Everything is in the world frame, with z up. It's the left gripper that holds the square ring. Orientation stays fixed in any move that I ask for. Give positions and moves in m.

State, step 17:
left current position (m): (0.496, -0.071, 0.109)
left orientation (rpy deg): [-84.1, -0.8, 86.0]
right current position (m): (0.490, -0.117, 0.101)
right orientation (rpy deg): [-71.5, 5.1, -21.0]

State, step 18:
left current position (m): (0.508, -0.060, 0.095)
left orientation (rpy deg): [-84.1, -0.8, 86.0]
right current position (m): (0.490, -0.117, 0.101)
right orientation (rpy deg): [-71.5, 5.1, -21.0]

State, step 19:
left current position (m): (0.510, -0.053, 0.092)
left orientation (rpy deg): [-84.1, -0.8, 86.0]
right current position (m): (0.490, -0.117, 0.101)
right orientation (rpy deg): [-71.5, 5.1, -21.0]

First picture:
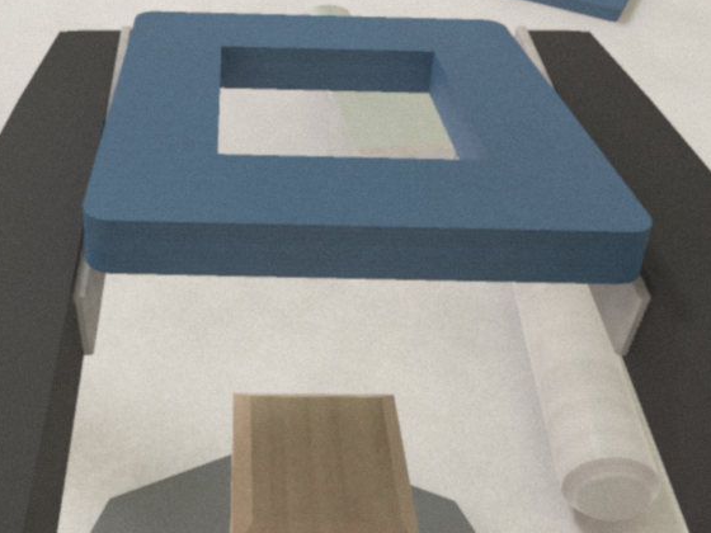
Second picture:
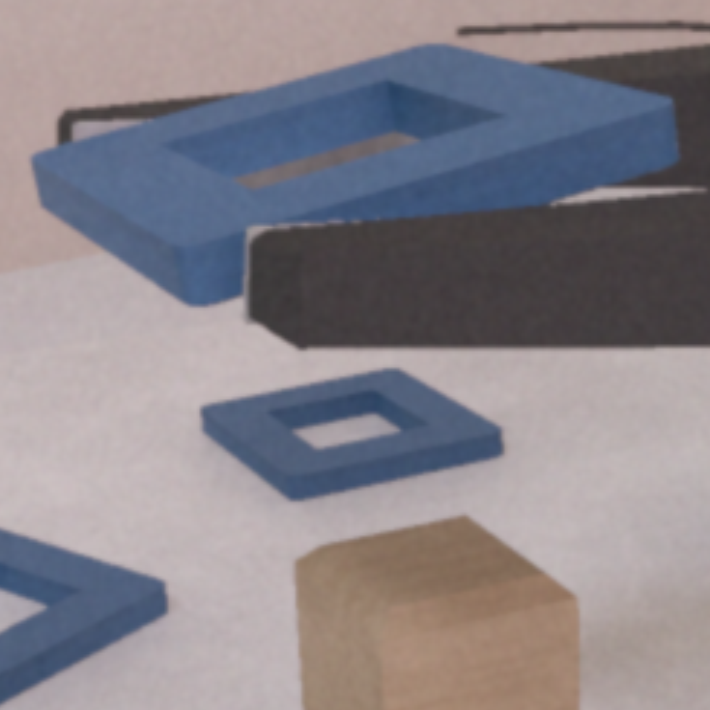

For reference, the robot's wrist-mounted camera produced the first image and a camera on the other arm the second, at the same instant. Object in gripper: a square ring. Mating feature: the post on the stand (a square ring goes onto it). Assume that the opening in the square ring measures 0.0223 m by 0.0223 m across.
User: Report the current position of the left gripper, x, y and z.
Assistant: (0.510, -0.053, 0.092)
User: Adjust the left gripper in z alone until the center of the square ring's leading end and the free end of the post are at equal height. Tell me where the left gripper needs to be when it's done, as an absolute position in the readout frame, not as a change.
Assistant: (0.510, -0.053, 0.056)
